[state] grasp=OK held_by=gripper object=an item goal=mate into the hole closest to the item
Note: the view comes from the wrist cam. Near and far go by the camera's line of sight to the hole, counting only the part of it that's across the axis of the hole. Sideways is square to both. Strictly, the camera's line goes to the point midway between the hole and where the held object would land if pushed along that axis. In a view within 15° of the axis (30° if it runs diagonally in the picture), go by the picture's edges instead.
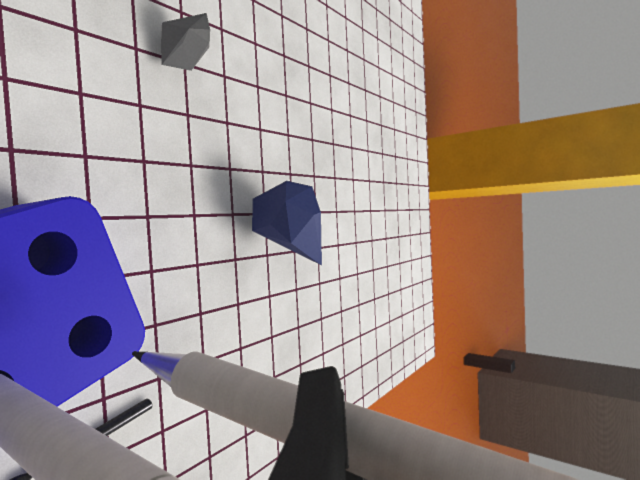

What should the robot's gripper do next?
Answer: Swing the item's rear end 2° toward the top of the picture and 8° nearer to the camera, pivoting on its leading end. Shift the item 1 mm toward the top of the picture. Then push it straight in.
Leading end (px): [133, 353]
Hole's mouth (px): [91, 336]
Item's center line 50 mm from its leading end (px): [242, 394]
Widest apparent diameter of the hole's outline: 46 px
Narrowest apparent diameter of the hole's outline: 39 px
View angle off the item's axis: 39°
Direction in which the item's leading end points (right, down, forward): [-0.85, -0.09, 0.52]
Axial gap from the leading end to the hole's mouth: 36 mm
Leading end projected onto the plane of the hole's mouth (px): [87, 339]
